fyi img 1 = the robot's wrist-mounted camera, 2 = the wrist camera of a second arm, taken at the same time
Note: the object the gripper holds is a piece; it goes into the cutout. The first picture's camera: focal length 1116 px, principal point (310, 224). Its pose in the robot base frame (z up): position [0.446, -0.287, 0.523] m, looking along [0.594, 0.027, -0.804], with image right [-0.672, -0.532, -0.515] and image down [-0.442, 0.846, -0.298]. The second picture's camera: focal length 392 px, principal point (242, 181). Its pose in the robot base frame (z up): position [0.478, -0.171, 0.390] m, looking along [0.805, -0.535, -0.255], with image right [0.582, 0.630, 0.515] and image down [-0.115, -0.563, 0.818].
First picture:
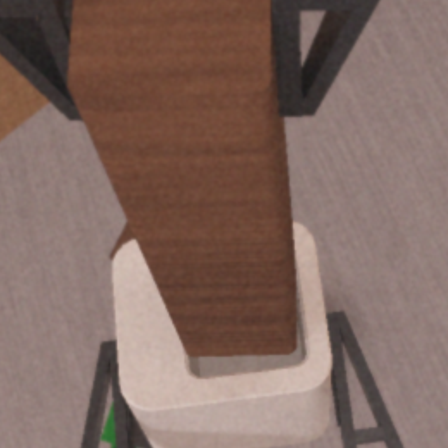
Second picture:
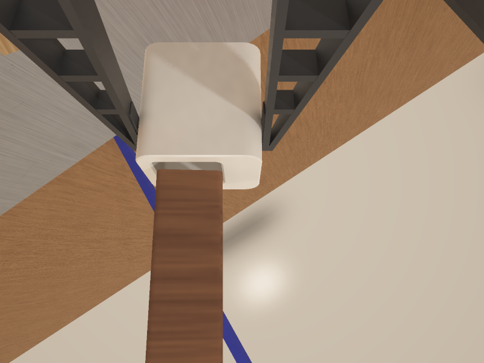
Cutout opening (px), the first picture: (242, 314)
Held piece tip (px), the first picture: (240, 302)
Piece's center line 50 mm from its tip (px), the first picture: (217, 205)
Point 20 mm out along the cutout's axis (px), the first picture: (236, 277)
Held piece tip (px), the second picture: (190, 181)
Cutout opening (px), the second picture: (189, 173)
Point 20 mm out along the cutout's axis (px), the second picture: (187, 228)
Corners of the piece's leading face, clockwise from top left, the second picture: (156, 168), (223, 170), (219, 191), (161, 190)
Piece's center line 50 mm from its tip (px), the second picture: (186, 325)
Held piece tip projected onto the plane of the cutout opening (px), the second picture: (190, 175)
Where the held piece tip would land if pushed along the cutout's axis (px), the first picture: (241, 305)
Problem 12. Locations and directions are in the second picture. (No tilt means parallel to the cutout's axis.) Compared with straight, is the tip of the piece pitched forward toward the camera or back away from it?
The tip is pitched back away from the camera.
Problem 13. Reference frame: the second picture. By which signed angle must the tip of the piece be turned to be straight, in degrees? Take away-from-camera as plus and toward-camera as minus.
-2°
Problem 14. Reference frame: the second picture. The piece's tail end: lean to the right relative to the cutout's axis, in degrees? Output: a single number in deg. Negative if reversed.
1
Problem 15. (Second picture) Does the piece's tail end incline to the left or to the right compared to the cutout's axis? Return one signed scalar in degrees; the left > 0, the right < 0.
-1
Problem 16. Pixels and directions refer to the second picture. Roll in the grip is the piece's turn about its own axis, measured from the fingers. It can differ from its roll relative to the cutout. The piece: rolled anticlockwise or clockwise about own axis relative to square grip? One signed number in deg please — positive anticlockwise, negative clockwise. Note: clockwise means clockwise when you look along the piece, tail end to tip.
0
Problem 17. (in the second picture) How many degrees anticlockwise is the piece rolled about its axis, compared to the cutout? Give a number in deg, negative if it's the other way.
-6
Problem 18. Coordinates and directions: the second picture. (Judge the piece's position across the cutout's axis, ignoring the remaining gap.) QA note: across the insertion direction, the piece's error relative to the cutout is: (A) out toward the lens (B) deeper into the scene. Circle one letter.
B
